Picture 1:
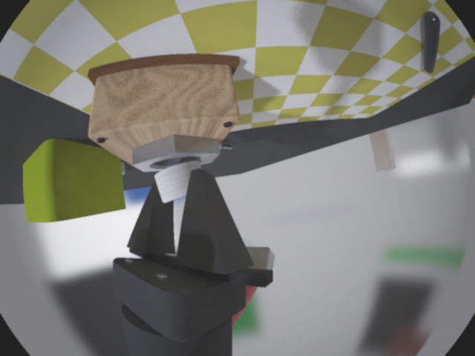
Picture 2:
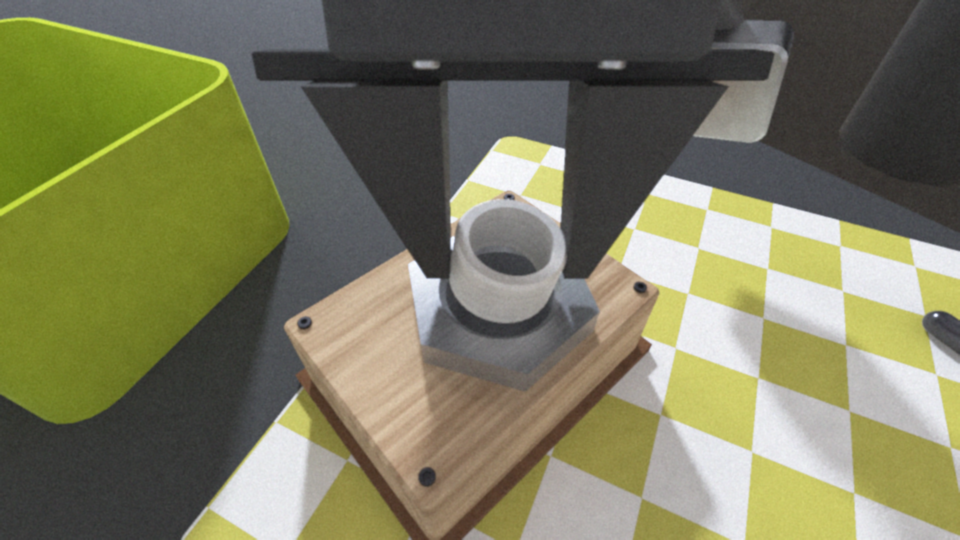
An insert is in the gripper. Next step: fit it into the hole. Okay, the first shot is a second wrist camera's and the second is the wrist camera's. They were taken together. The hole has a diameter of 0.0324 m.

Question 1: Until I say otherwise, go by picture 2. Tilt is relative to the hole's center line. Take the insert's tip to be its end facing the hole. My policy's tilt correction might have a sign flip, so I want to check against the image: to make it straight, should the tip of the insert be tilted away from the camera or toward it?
The tip should be tilted toward the camera.

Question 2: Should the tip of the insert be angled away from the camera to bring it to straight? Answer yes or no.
no

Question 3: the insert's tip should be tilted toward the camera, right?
yes

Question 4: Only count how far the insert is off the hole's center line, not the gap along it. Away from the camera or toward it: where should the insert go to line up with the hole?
Toward it

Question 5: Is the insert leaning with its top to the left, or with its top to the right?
Top to the right
